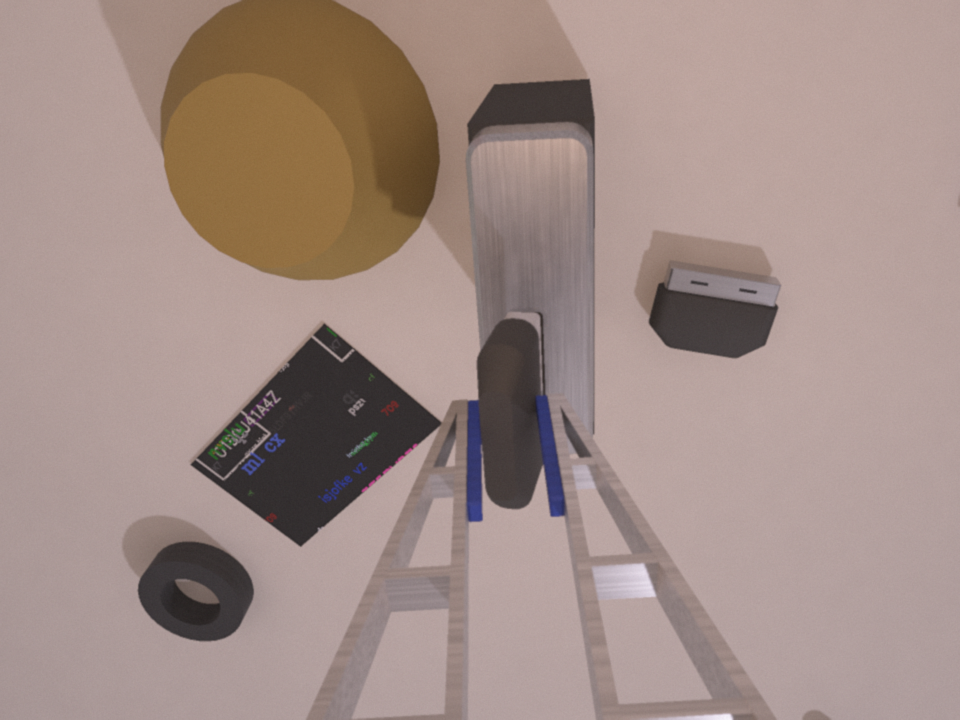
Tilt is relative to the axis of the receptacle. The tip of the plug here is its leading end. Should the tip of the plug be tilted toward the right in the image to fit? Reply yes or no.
no
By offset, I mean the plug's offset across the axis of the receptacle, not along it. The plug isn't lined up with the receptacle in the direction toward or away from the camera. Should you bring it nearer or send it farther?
Farther
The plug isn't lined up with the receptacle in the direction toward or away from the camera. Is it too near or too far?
Too near
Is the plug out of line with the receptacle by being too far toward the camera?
Yes
